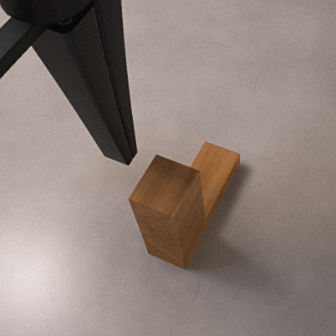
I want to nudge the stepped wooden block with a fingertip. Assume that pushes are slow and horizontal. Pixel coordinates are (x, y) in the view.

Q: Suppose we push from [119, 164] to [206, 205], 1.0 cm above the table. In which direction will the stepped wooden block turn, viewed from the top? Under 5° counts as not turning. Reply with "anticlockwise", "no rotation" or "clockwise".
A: clockwise
